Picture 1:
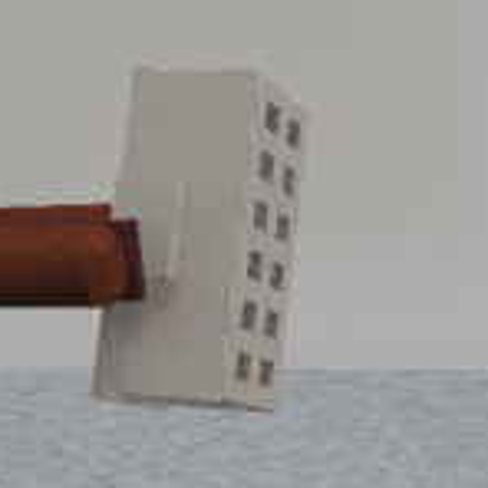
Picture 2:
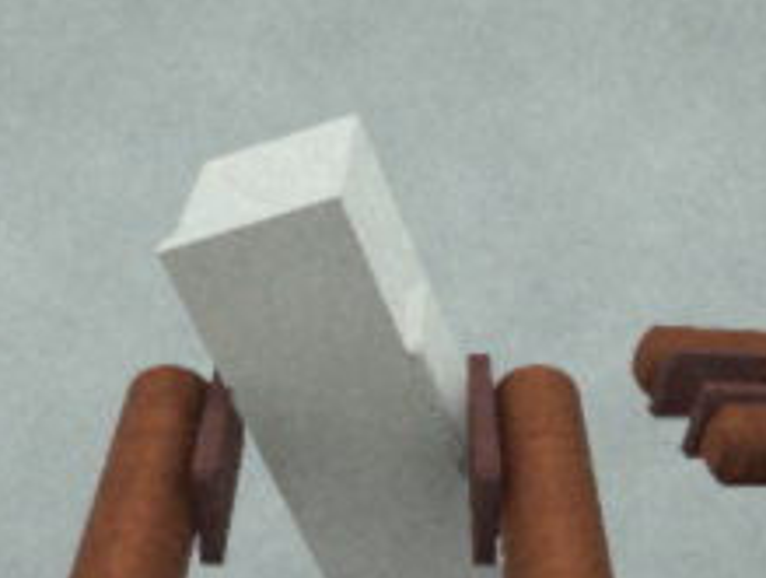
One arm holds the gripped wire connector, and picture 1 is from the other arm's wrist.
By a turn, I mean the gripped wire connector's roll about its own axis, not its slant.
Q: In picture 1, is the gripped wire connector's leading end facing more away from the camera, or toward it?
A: Toward
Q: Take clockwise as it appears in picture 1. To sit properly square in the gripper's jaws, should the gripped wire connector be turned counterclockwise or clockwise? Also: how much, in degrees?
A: 20° counterclockwise
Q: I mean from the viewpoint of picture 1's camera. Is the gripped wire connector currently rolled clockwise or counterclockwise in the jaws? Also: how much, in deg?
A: 20° clockwise
